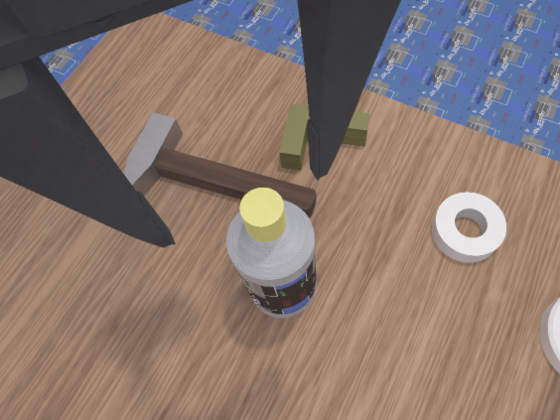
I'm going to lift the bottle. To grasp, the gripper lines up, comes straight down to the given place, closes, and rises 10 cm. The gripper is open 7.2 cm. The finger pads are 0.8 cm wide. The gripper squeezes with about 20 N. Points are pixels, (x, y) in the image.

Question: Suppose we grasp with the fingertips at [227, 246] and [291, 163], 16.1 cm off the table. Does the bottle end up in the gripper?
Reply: Yes
